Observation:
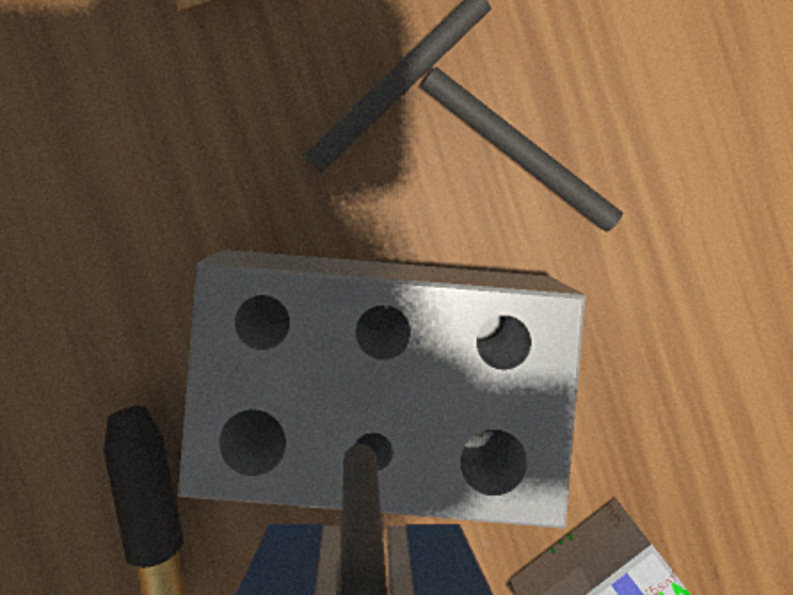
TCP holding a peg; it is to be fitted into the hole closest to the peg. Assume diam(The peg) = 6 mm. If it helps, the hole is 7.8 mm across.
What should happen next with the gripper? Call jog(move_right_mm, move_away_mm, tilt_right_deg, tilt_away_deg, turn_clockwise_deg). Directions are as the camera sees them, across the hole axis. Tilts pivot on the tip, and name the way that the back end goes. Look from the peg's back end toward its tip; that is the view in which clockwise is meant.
jog(2.4, 3.8, -1, -2, 0)
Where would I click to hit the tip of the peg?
(360, 460)
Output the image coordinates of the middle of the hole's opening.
(373, 452)
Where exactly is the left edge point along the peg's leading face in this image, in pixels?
(343, 460)
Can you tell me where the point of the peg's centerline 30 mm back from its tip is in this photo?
(362, 555)
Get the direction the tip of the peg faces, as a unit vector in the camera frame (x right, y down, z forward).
[-0.02, -0.05, 1.00]
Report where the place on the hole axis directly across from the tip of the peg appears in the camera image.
(374, 481)
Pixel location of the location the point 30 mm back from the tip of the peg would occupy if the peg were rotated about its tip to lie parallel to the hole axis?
(358, 547)
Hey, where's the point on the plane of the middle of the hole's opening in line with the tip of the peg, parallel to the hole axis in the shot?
(360, 433)
